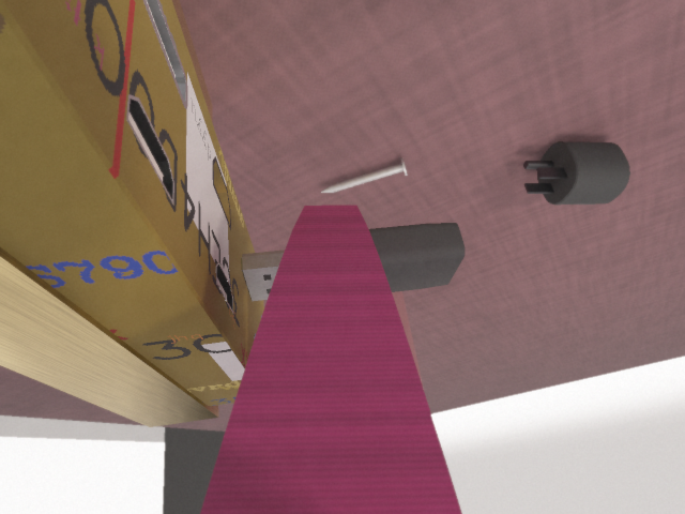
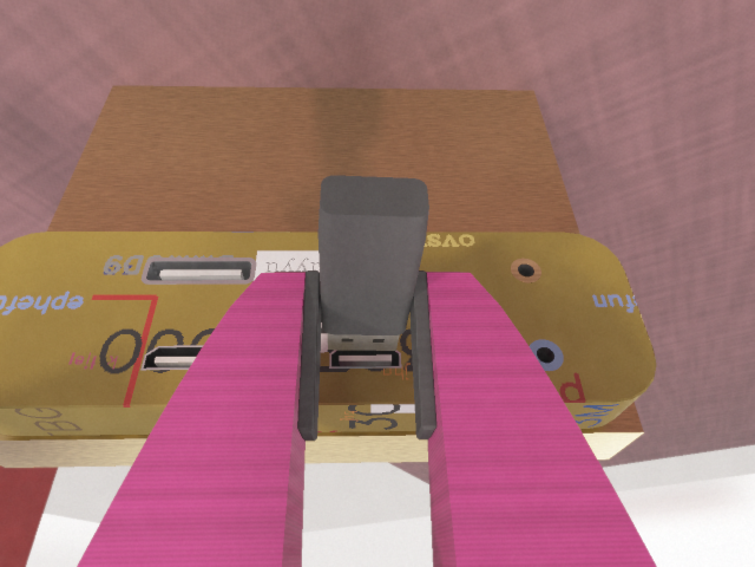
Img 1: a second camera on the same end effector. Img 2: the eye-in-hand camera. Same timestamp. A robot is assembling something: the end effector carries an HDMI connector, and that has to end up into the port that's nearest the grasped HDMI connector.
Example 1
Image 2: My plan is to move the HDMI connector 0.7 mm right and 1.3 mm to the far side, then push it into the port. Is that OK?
No. That move goes the wrong way. Swing the HDMI connector's back end 2 degrees left, pivoting on its tip. Move the HDMI connector 0.7 mm right and 1.3 mm to the near side. Then slide it straight in.
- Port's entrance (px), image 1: (225, 286)
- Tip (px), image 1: (245, 276)
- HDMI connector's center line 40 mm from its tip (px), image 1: (444, 255)
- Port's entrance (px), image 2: (365, 356)
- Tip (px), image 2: (362, 341)
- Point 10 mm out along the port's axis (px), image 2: (365, 332)
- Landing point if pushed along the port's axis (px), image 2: (362, 350)
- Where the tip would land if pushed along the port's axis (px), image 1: (224, 279)
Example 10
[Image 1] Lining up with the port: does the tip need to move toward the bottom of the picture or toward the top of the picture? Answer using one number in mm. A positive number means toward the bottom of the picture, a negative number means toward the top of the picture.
+1.5
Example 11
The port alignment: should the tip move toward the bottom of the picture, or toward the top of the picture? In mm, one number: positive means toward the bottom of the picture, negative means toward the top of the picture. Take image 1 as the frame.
+1.5
